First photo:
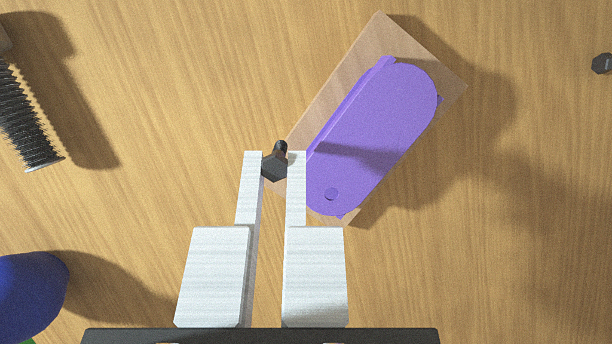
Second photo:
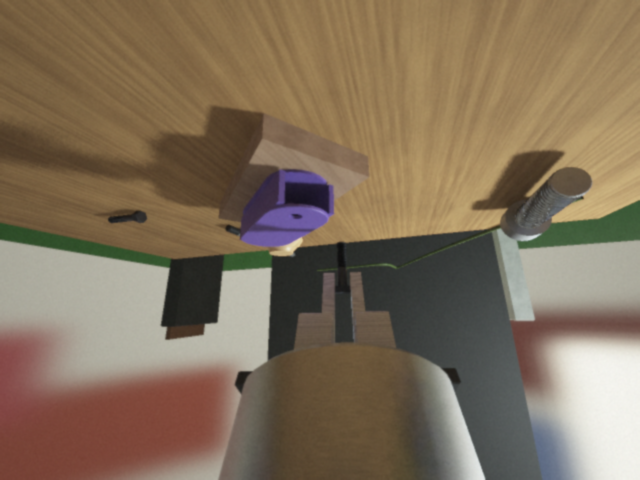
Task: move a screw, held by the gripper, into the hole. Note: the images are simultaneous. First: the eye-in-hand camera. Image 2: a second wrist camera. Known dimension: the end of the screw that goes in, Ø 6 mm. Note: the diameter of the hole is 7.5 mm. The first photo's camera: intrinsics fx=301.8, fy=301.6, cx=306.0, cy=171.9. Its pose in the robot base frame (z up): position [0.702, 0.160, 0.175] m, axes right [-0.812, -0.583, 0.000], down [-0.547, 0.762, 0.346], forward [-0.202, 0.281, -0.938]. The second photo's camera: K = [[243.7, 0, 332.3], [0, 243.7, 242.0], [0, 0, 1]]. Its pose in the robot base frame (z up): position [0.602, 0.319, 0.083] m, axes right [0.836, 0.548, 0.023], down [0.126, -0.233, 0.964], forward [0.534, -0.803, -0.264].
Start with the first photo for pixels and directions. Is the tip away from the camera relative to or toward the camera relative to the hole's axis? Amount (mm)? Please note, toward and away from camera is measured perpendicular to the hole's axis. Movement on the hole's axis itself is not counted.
27.9 mm toward
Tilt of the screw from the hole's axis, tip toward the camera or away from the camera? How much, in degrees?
0.0 degrees
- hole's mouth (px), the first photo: [331, 194]
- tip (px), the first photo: [281, 145]
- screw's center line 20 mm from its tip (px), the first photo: [277, 159]
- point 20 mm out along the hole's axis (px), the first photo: [335, 212]
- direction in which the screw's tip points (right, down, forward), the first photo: [0.00, -0.35, 0.94]
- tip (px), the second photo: [341, 242]
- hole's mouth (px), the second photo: [295, 216]
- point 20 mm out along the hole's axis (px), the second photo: [295, 252]
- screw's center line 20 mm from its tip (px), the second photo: [342, 273]
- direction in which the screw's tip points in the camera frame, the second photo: [-0.02, -0.96, 0.26]
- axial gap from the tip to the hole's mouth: 8.0 mm
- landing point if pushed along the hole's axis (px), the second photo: [340, 230]
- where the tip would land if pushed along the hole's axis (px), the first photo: [282, 141]
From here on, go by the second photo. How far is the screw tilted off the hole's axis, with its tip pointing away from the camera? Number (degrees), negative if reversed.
0.0
